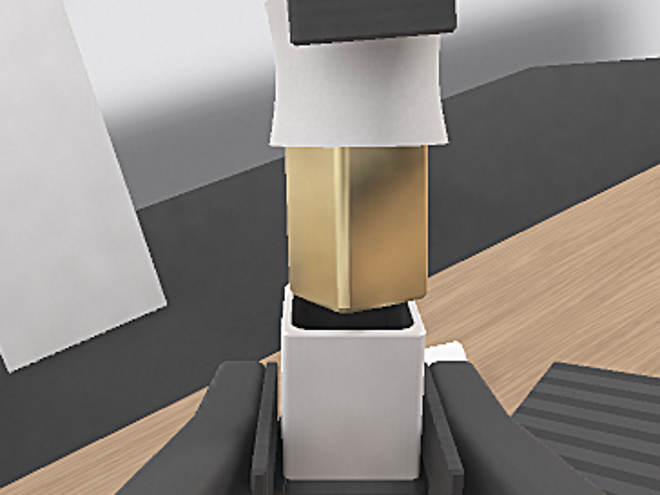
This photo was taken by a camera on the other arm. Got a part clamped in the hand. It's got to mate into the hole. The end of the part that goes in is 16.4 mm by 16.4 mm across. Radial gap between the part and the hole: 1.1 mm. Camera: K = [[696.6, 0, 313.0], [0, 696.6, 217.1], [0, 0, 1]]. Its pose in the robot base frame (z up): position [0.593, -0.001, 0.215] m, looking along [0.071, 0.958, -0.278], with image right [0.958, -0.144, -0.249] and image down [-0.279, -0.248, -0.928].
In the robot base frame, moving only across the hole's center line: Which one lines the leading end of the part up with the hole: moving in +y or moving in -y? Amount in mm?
+y, 3 mm

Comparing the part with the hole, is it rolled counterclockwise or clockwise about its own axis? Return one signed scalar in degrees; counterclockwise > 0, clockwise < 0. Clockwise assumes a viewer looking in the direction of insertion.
32

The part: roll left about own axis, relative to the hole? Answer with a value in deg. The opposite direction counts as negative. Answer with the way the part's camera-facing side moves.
-32

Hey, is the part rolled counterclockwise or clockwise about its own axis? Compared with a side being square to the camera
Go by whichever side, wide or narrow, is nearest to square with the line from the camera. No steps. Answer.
Counterclockwise

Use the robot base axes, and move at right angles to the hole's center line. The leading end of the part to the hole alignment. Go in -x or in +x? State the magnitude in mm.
-x, 1 mm

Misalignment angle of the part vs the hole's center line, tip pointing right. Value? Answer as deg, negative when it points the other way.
2

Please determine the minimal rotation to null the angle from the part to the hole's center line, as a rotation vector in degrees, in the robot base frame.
[7, 0, -2]

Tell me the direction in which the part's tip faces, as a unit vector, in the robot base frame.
[-0.24, -0.12, -0.96]

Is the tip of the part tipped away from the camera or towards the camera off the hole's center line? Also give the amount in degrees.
Towards, 7°

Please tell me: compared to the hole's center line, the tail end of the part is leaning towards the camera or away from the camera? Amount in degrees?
Away, 7°

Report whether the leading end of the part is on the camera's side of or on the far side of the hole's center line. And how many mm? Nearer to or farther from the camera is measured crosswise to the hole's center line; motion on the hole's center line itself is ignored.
Camera's side, 2 mm

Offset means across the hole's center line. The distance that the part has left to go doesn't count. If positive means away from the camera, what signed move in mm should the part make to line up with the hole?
+2 mm
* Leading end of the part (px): (357, 294)
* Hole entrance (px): (350, 305)
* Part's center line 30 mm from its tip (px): (354, 99)
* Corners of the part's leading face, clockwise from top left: (288, 292), (368, 278), (429, 297), (343, 314)
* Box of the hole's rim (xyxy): [289, 284, 417, 329]
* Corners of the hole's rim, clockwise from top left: (293, 284), (401, 284), (417, 329), (289, 329)
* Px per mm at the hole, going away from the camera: 2.4
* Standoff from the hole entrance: 3 mm
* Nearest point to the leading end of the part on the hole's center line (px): (350, 289)
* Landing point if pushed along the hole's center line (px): (356, 311)
